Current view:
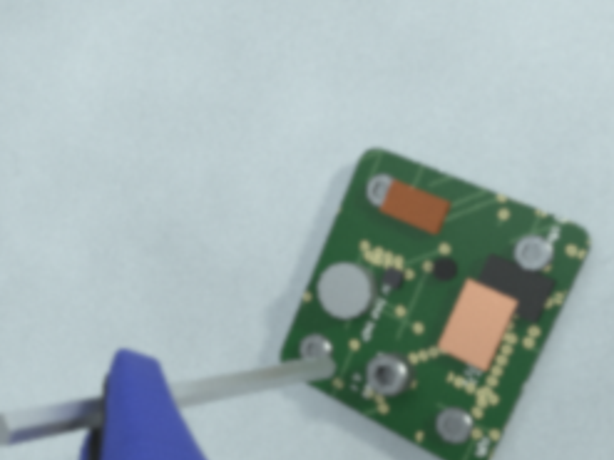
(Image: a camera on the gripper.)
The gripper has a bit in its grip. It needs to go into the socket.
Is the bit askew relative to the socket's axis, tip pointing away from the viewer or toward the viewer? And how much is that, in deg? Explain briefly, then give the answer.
If it were straight, the bit would be seen about 24° from end-on
It's seen about 26° from end-on
Its tail end leans 26 - 24 = 2° away from the viewer, so its tip points toward the viewer
=> toward, 2 degrees
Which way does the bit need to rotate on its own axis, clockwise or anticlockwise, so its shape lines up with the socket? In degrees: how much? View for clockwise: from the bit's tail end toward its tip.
Can't tell exactly from this view: somewhere between 11 degrees clockwise and 17 degrees anticlockwise. A closer look or another angle would help.
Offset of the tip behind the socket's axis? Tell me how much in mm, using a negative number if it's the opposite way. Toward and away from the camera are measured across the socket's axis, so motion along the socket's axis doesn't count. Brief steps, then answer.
Tip at (325, 366), socket at (384, 375)
Gap along the axis ≈ 10.1 mm
Pushed straight in, it lands at (354, 359)
Its miss has a component of 24.4 px away from the viewer
Scale that way ≈ 6.82 px/mm
Offset = 24.4 / 6.82 = 3.6 mm
=> 3.6
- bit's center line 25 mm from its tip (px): (228, 385)
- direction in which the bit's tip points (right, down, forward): [0.61, 0.04, 0.79]
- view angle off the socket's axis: 21 degrees
